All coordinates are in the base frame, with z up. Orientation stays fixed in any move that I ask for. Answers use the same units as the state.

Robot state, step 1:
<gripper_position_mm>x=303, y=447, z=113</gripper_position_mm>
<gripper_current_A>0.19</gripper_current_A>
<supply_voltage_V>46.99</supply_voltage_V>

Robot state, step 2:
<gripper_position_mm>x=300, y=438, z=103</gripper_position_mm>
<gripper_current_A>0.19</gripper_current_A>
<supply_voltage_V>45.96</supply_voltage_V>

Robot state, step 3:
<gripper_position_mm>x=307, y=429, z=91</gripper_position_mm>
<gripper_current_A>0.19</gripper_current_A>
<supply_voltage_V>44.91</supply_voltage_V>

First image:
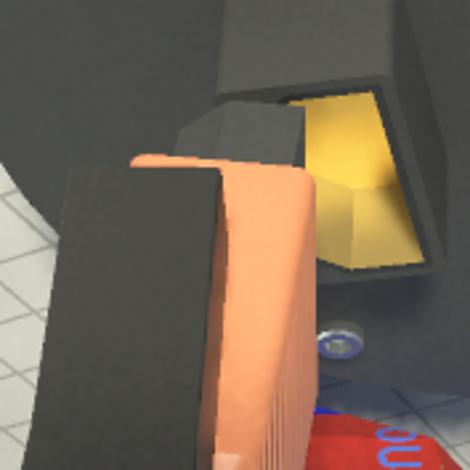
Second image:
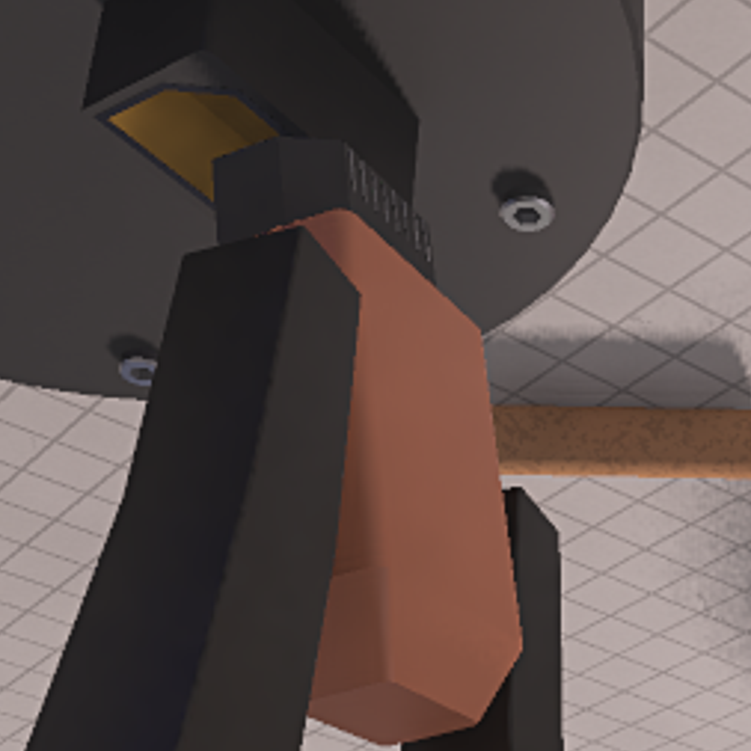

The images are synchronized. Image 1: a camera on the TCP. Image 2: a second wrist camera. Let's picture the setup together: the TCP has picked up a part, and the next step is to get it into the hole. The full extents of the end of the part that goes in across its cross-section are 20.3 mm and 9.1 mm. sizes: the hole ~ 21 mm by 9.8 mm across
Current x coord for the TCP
307

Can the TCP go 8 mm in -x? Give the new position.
x=299, y=429, z=91

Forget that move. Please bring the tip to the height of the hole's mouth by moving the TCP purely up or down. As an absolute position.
x=307, y=429, z=88
